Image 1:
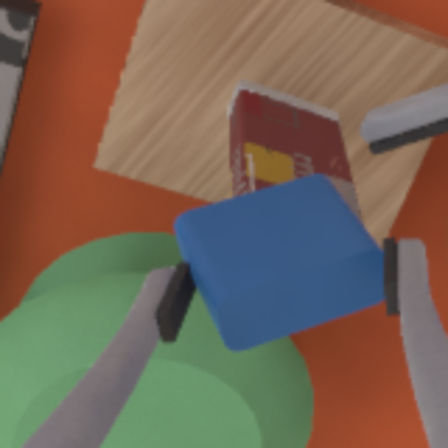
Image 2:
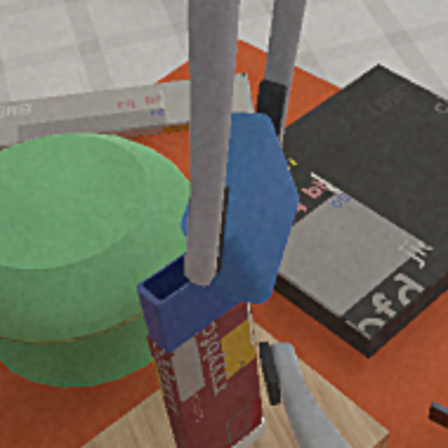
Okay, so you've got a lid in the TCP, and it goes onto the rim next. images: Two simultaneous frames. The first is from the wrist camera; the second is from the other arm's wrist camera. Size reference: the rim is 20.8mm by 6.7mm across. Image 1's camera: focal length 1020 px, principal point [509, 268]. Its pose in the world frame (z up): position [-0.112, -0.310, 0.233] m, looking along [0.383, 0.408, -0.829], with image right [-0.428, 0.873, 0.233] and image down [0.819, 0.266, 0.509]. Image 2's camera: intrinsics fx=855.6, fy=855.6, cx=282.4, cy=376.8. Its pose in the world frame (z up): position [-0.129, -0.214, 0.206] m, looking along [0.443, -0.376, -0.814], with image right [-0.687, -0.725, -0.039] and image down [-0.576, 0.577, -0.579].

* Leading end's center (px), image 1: [256, 217]
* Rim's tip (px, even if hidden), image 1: [304, 268]
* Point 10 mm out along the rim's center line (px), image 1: [309, 302]
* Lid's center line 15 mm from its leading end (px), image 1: [290, 272]
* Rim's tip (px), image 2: [189, 266]
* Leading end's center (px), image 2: [260, 244]
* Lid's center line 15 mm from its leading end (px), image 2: [238, 197]
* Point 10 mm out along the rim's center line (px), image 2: [182, 226]
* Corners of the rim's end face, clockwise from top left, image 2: [134, 286], [220, 228], [243, 246], [156, 306]
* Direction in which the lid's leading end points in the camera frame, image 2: [0.23, 0.38, 0.90]
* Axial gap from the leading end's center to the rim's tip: 3.5 mm
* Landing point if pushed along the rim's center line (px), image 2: [261, 258]
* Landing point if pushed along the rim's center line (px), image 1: [256, 207]
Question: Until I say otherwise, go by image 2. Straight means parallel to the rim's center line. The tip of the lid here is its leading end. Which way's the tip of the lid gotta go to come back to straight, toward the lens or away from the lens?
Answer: Toward
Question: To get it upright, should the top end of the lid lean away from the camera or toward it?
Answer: away
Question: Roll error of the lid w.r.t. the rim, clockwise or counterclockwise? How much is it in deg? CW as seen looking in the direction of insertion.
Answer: 29.3° counterclockwise
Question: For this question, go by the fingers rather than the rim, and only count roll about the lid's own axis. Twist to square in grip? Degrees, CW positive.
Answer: -2.2°
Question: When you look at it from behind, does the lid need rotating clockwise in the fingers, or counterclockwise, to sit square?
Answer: counterclockwise
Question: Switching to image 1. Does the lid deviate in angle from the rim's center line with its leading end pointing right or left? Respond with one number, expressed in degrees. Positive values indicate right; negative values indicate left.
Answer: -15.6
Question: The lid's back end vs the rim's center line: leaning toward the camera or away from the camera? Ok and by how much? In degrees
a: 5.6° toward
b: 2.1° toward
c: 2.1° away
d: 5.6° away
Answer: d
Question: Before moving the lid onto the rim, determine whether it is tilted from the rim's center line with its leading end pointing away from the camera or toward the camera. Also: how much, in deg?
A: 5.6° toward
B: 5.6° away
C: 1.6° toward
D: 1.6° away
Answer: A
